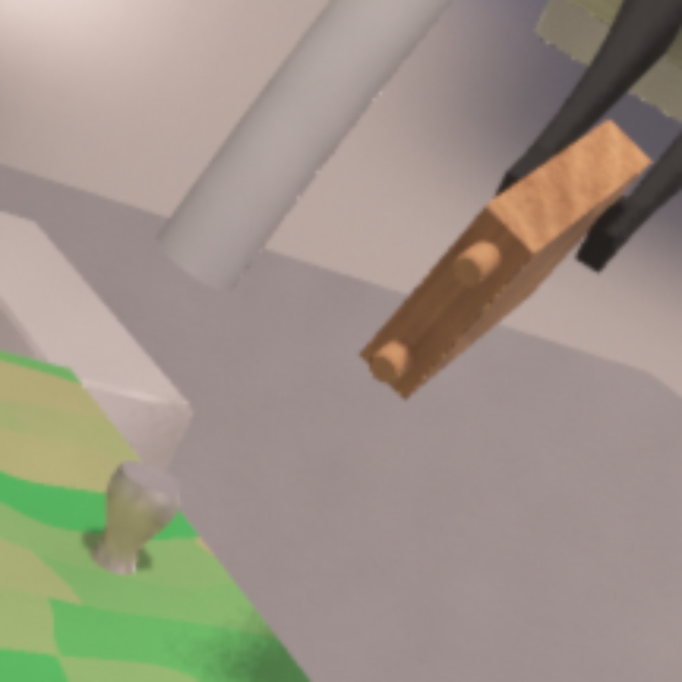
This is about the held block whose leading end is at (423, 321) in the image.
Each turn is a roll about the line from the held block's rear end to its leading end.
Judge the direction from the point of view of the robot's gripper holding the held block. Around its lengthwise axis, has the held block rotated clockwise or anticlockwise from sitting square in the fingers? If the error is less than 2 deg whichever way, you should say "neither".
anticlockwise

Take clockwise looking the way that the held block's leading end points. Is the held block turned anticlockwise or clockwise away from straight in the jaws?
anticlockwise
